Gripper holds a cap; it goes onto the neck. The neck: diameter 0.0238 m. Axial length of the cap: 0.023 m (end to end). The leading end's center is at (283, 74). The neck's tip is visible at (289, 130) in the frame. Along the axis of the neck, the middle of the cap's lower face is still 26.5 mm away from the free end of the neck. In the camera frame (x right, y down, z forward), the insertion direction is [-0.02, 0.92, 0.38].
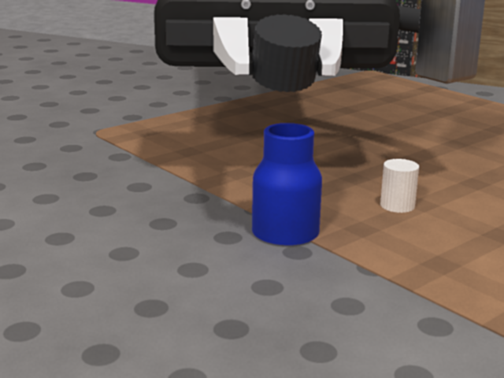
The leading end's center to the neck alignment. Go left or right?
right

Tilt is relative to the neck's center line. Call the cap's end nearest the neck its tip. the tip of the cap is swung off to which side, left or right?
left

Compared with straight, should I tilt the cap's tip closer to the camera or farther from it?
Closer to the camera.
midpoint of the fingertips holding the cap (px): (285, 69)
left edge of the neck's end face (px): (265, 129)
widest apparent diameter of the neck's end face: 48 px
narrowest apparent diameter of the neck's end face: 15 px
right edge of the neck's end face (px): (313, 131)
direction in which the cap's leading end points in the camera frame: [-0.09, 0.77, 0.63]
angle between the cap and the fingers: 106.6 degrees
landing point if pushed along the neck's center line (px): (281, 129)
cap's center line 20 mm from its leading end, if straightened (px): (284, 31)
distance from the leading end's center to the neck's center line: 3.9 mm
